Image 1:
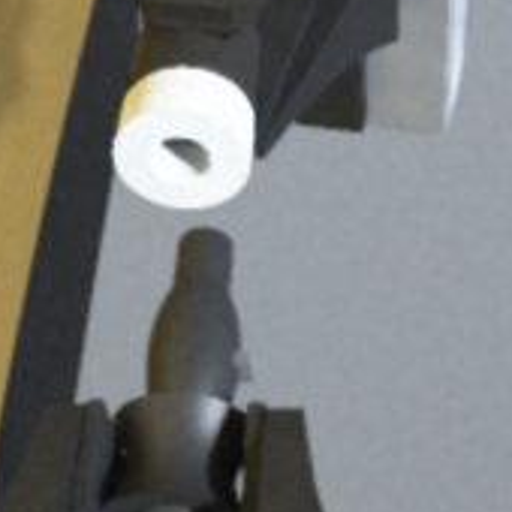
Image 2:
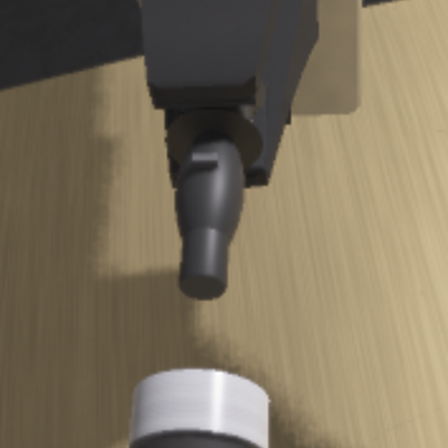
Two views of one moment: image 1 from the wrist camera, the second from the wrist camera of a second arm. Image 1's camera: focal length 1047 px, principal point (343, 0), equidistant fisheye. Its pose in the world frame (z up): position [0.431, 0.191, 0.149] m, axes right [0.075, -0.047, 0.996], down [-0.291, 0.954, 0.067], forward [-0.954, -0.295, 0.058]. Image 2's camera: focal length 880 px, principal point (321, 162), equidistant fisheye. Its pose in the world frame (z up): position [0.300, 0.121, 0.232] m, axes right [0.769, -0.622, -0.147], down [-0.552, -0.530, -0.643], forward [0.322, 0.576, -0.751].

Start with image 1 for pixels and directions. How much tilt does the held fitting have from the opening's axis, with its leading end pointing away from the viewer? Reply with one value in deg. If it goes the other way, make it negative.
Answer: 0
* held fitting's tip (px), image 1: (206, 244)
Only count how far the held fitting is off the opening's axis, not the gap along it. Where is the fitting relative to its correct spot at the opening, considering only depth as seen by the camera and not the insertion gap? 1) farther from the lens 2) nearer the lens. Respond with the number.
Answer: 2
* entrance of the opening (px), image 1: (181, 160)
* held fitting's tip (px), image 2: (202, 288)
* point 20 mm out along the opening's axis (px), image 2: (209, 264)
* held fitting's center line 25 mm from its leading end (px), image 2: (214, 139)
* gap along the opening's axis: 13.5 mm
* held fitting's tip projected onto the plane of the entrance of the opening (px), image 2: (196, 385)
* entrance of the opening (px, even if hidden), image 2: (201, 400)
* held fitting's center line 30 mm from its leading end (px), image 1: (180, 484)
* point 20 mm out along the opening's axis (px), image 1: (162, 290)
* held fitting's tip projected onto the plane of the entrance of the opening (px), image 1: (216, 159)
